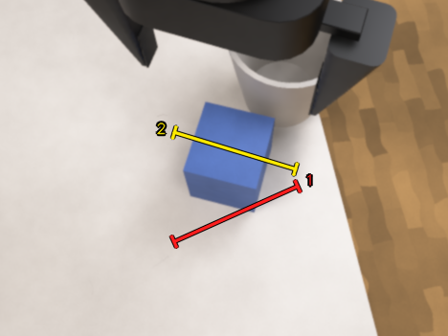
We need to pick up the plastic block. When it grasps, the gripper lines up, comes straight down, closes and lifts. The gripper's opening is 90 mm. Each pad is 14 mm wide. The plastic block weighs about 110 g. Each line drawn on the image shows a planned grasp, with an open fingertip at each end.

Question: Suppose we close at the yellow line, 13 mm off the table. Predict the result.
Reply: It's held firmly, and lifts cleanly.
